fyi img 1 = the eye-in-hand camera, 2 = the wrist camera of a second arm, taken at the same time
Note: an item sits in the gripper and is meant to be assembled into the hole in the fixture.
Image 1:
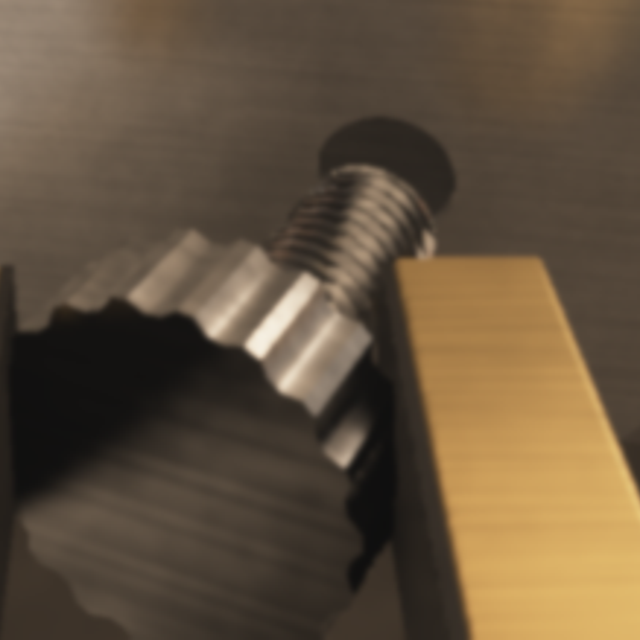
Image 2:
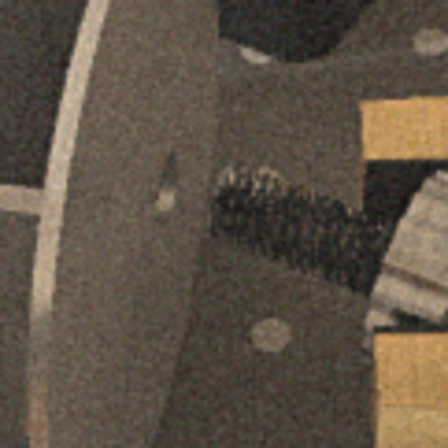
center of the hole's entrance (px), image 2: (167, 191)
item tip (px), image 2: (222, 199)
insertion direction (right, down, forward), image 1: [0.21, -0.33, 0.92]

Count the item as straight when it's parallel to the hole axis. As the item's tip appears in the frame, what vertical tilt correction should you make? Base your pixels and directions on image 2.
Tip tilted down
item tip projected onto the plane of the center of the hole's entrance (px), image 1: (383, 177)
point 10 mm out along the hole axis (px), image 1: (369, 250)
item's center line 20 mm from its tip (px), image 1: (253, 375)
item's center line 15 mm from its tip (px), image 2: (335, 242)
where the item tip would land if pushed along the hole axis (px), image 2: (166, 191)
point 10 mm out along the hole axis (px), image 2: (247, 203)
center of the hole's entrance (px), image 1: (384, 179)

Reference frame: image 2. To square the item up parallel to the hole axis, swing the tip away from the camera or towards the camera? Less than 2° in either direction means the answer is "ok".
towards

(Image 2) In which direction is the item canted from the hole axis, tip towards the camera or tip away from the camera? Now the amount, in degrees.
10° away
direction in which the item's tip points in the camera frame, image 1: [0.46, -0.30, 0.84]
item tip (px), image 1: (372, 225)

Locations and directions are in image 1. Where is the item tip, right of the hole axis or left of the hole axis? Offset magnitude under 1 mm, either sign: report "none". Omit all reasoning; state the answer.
none
